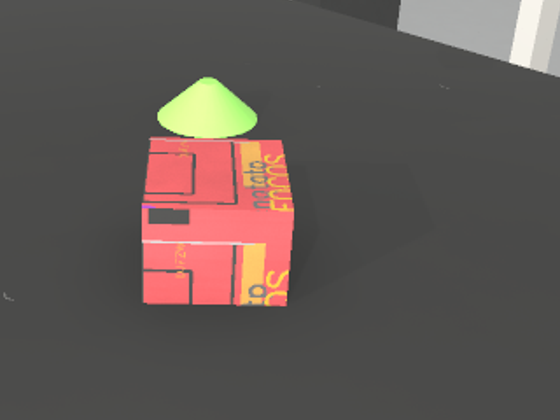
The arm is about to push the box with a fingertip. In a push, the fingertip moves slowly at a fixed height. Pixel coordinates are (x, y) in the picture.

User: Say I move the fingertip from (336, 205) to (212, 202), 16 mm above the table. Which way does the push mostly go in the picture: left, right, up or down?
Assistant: left

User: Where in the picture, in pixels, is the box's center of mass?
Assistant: (215, 217)

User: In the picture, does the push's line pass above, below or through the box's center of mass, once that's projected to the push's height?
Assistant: Above it

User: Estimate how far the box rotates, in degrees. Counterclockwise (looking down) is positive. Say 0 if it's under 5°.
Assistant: 21
